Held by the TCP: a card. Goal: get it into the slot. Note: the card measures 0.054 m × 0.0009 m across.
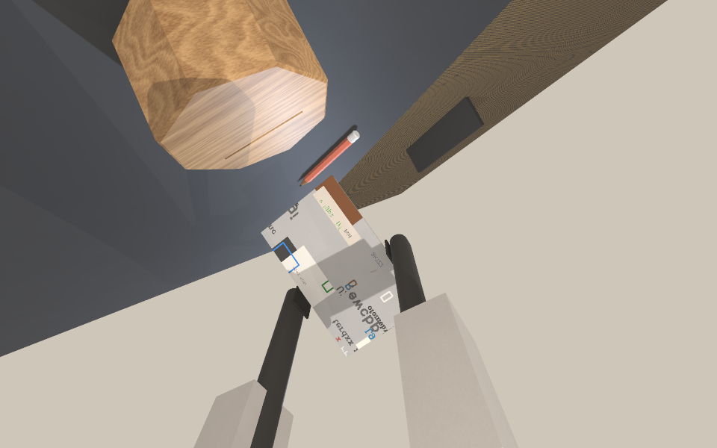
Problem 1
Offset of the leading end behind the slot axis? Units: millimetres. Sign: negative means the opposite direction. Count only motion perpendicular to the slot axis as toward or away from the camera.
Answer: -1
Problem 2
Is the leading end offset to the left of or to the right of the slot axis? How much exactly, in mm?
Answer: 0 mm
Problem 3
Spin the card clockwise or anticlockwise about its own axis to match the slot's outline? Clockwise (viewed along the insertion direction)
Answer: Clockwise
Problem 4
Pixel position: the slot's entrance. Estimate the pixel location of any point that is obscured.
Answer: (262, 135)
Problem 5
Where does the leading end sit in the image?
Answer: (295, 204)
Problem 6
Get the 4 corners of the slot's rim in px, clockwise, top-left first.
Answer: (225, 158), (300, 111), (302, 112), (226, 158)
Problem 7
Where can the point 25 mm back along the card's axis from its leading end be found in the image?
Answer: (320, 240)
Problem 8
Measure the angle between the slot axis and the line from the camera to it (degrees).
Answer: 63
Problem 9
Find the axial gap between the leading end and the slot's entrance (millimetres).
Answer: 46
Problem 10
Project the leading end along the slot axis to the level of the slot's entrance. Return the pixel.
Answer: (262, 135)
